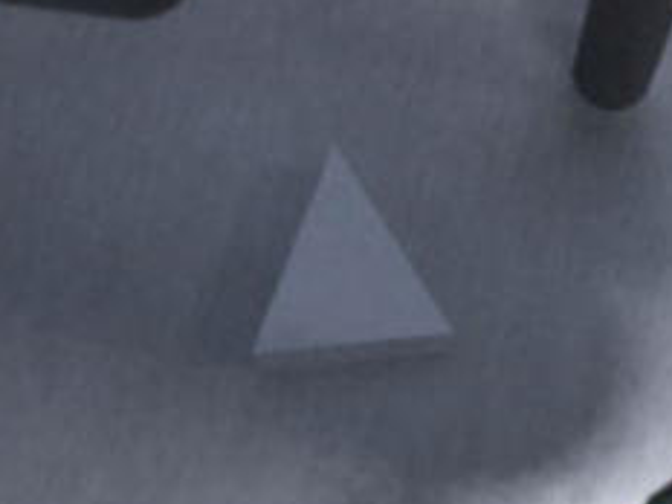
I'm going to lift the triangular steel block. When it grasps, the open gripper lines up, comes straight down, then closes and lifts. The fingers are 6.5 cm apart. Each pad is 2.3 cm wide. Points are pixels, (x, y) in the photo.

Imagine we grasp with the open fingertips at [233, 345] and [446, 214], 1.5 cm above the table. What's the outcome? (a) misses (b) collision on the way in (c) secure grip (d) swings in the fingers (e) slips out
c
